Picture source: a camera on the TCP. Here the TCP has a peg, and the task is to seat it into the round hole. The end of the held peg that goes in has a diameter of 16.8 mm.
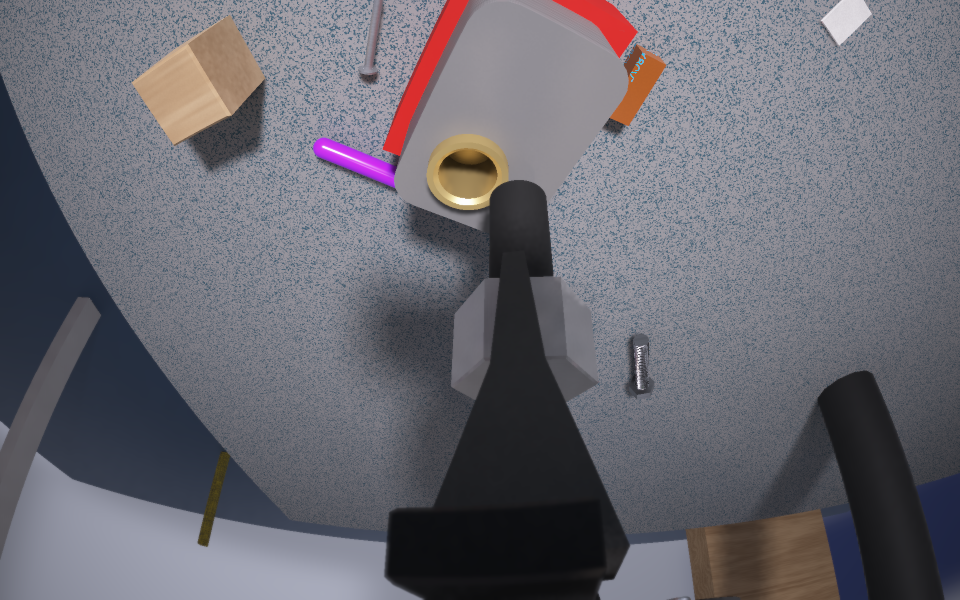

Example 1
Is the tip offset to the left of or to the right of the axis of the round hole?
Right

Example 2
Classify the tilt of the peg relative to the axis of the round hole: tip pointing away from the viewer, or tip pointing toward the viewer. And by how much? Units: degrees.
Toward, 9 degrees

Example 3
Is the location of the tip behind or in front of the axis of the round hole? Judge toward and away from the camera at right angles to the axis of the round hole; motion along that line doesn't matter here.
In front

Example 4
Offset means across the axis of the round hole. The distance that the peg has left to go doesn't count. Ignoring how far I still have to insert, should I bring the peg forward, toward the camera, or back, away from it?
I should bring it back.
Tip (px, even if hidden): (517,195)
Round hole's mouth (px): (467,177)
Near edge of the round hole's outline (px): (466,152)
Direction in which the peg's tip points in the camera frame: [0.02, -0.84, 0.54]
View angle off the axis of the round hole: 34 degrees
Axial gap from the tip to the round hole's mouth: 13.1 mm
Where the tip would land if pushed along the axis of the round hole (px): (516,171)
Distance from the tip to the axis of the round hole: 15.7 mm
